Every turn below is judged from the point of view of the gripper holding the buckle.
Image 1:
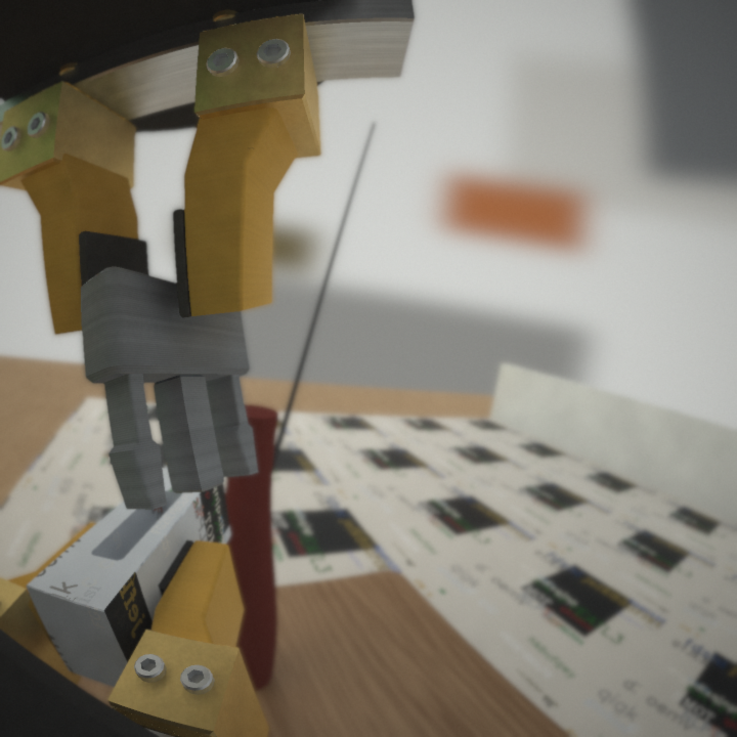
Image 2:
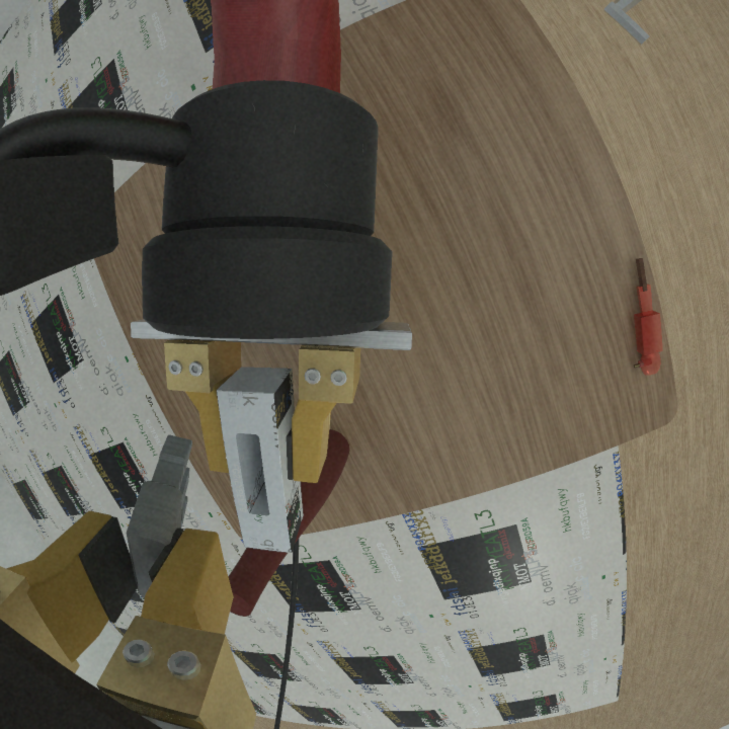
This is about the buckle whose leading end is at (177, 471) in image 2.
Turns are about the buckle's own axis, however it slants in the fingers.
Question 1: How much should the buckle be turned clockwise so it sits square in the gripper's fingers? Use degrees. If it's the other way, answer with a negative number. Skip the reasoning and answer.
-19
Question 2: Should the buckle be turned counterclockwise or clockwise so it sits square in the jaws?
Counterclockwise
